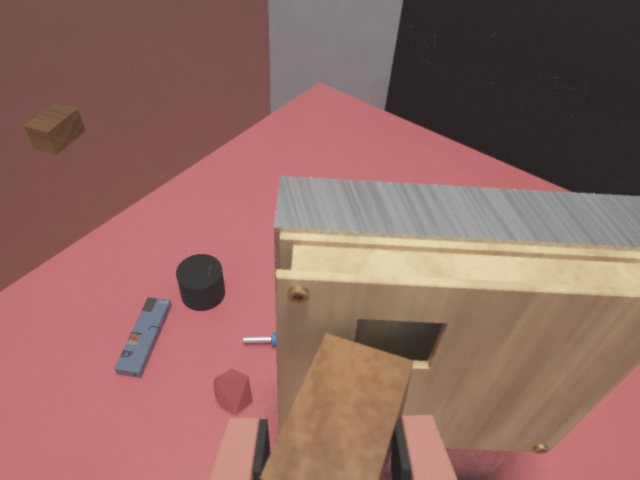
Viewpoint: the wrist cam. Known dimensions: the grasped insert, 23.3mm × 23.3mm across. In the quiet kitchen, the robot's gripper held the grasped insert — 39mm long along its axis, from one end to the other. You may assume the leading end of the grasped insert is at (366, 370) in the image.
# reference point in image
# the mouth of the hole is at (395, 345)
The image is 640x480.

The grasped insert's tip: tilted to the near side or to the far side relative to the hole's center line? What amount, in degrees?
far side, 4°
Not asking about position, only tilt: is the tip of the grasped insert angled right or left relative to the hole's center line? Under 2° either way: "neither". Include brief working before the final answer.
Tip at (366, 370)
20 mm back along its center line: (341, 439)
If it were straight, that would be at (369, 445)
The difference has a component of 27.7 px left
At about 4.11 px/mm, that's 27.7 / 4.11 = 6.7 mm
Its tail end leans asin(6.7 / 20) = 20° that way, so its tip points right
Final answer: right
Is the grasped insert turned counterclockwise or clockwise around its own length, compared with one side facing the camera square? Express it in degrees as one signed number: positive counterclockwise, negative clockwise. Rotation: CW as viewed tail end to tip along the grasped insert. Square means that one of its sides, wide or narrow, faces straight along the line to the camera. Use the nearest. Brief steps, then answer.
Across its tip, its midline runs from (326, 357) to (409, 384)
Square to the camera, that would run from (326, 354) to (408, 387)
So it's rolled about 8° counterclockwise
Final answer: 8
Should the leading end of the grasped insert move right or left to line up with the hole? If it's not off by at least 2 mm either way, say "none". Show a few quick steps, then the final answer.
Tip at (366, 370), hole at (395, 345)
Gap along the axis ≈ 7.8 mm
Pushed straight in, it lands at (365, 345)
Its miss has a component of 29.8 px left
Scale that way ≈ 3.59 px/mm
Offset = 29.8 / 3.59 = 8.3 mm
Final answer: right
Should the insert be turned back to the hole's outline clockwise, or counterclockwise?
clockwise
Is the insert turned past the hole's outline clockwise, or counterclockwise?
counterclockwise
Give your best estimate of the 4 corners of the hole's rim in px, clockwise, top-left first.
(358, 319), (447, 324), (428, 368), (349, 364)
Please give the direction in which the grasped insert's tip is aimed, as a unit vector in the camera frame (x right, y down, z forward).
[0.37, -0.67, 0.65]
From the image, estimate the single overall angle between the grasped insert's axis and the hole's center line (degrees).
20°
